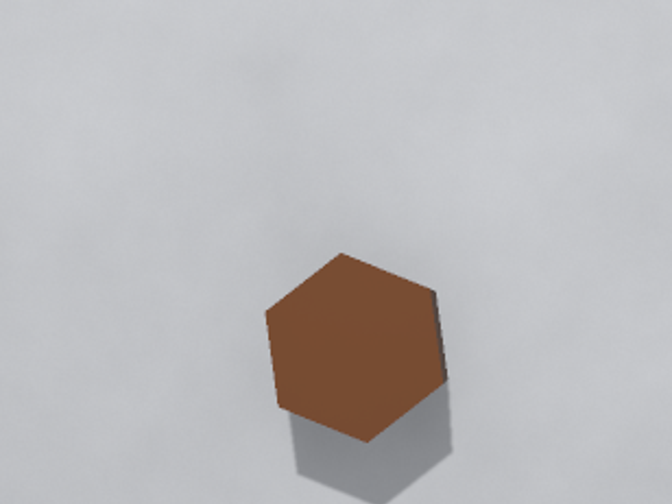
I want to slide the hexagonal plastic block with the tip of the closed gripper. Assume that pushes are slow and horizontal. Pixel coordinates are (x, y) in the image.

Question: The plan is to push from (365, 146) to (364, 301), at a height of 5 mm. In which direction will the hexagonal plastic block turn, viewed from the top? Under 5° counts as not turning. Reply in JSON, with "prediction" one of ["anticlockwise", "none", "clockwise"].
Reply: {"prediction": "none"}
